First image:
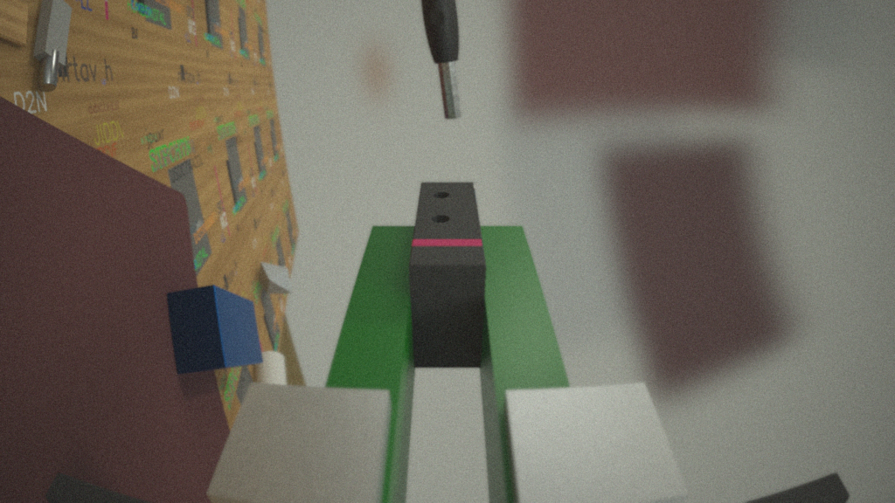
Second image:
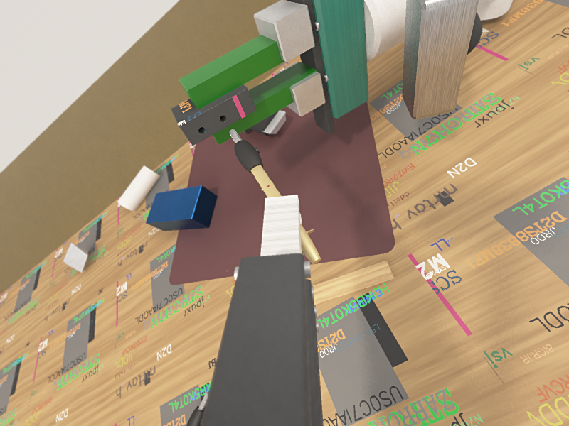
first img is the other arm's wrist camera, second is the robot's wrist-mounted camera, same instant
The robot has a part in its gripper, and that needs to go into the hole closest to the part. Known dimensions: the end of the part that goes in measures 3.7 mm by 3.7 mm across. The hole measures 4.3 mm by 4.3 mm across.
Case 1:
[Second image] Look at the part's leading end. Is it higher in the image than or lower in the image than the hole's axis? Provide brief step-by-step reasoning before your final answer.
Tip at [232, 132], hole at [223, 118]
Gap along the axis ≈ 24.8 mm
Pushed straight in, it lands at [219, 115]
Its miss has a component of 4.0 px up in the image
Scale that way ≈ 1.55 px/mm
Offset = 4.0 / 1.55 = 2.6 mm
Answer: Higher
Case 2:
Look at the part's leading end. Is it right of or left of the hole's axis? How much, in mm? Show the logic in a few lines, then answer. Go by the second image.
Tip at [232, 132], hole at [223, 118]
Gap along the axis ≈ 24.8 mm
Pushed straight in, it lands at [219, 115]
Its miss has a component of 2.9 px left
Scale that way ≈ 1.56 px/mm
Offset = 2.9 / 1.56 = 1.9 mm
Answer: Left, 1.9 mm
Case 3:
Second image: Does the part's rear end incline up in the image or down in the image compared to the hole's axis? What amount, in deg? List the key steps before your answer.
Tip at [232, 132]
50 mm back along its center line: [269, 188]
If it were straight, that would be at [267, 179]
The difference has a component of 10.8 px down in the image
At about 1.74 px/mm, that's 10.8 / 1.74 = 6.2 mm
Its rear end leans asin(6.2 / 50) = 7° that way, so its tip points up in the image
Answer: Down, 7 degrees
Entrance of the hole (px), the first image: [440, 218]
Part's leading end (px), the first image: [453, 117]
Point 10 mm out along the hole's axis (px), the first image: [440, 180]
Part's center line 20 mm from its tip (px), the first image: [442, 29]
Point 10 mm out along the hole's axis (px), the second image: [228, 125]
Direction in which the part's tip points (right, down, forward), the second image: [-0.45, -0.70, 0.56]
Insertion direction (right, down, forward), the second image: [-0.44, -0.62, 0.65]
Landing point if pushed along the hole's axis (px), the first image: [452, 217]
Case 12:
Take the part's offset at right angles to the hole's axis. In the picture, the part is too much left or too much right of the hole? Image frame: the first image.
Too much right
